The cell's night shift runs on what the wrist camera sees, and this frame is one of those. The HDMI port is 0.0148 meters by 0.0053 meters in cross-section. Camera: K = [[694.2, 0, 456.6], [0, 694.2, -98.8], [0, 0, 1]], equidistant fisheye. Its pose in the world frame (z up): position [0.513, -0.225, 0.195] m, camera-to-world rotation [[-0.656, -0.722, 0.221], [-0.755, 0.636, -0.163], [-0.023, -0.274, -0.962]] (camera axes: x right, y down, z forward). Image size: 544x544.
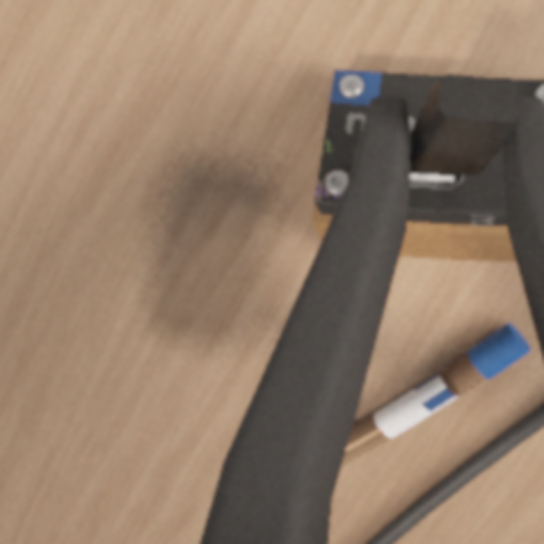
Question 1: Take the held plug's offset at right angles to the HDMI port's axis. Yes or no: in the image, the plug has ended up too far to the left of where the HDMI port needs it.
No
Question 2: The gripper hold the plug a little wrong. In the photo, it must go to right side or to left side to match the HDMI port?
Left side
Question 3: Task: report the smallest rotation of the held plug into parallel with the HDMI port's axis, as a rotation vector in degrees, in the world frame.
[-9, 8, 6]
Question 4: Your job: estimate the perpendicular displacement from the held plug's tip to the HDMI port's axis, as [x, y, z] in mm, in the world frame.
[1.2, 1.3, 0.0]
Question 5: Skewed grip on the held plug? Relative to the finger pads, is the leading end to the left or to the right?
Left
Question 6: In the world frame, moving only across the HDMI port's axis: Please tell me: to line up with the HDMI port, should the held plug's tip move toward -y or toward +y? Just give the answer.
+y
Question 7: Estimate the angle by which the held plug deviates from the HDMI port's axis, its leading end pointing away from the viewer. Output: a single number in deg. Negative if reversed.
+2
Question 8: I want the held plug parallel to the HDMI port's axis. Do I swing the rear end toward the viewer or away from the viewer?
Away
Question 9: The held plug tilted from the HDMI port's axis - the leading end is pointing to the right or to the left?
Left
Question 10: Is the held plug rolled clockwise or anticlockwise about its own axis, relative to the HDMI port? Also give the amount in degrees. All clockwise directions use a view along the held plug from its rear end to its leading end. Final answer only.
Anticlockwise, 3°
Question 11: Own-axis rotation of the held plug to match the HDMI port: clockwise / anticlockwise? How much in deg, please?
Clockwise, 3°
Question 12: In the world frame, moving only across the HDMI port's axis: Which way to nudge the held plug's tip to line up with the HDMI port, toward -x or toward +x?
+x
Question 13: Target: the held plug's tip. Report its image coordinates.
(437, 166)
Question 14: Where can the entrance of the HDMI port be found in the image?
(430, 176)
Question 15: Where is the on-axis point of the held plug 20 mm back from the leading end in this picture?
(456, 135)
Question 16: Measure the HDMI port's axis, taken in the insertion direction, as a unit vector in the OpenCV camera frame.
[0.00, 0.67, 0.74]
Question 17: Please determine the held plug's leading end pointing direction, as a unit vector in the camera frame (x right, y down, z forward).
[-0.23, 0.65, 0.73]
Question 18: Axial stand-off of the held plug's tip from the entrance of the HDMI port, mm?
7.8 mm
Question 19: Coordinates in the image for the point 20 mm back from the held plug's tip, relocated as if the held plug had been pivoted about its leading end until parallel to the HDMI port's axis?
(434, 133)
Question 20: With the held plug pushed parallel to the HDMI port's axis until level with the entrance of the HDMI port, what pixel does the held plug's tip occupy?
(437, 176)
